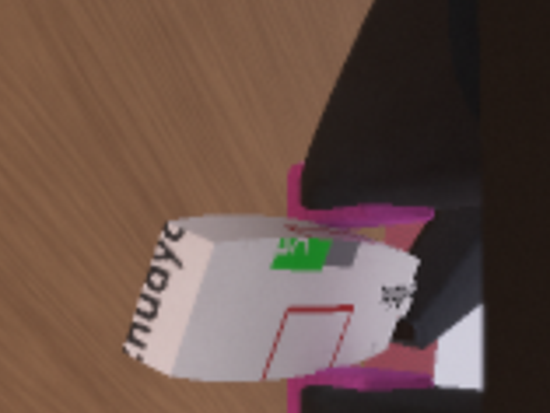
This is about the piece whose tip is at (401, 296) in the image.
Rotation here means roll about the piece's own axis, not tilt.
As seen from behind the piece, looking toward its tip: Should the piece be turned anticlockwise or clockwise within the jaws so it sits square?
anticlockwise
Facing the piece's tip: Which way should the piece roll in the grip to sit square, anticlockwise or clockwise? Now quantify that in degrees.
22° clockwise
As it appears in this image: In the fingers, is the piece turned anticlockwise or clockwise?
clockwise
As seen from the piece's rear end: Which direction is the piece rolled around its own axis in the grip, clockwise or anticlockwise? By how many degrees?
22° clockwise
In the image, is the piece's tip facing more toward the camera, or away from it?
away
